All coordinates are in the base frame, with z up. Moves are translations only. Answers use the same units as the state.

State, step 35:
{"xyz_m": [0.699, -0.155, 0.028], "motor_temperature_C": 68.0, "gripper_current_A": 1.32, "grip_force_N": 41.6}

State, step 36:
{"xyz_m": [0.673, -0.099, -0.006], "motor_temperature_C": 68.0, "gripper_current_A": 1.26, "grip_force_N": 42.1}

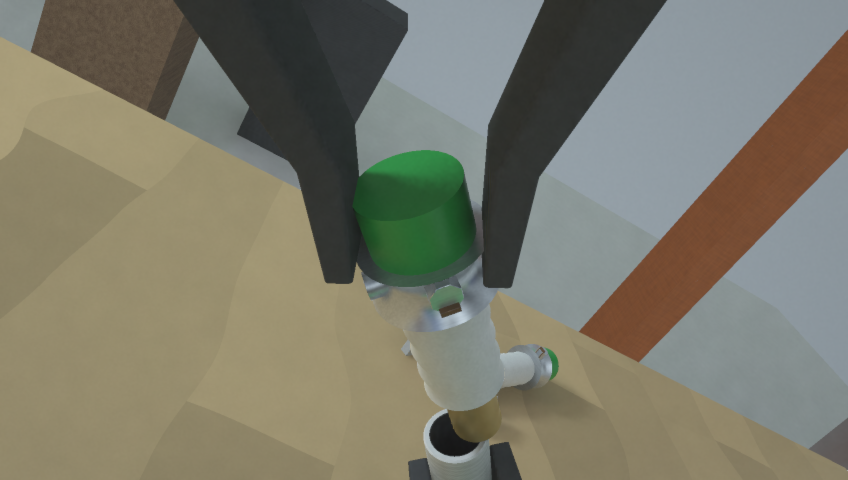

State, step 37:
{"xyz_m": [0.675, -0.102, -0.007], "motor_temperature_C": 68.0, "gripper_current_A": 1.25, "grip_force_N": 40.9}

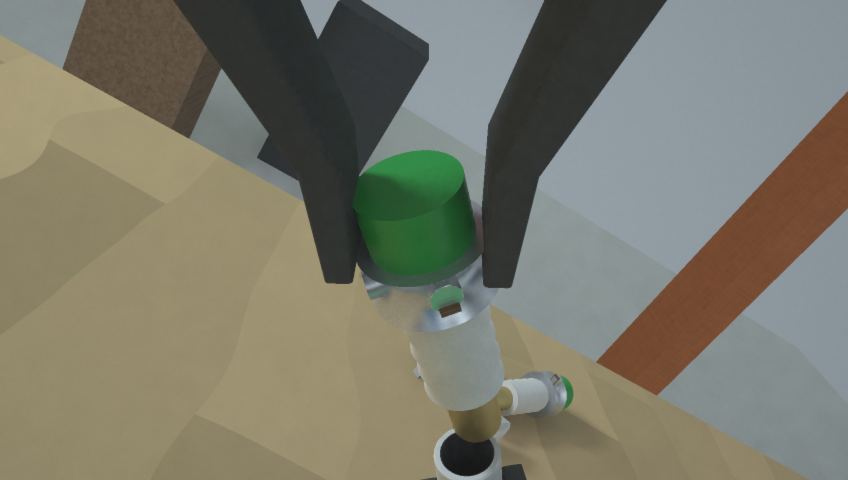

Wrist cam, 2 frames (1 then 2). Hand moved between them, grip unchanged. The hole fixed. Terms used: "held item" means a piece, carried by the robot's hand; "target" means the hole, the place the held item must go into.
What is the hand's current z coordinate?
-0.007
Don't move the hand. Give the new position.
[0.675, -0.102, -0.007]
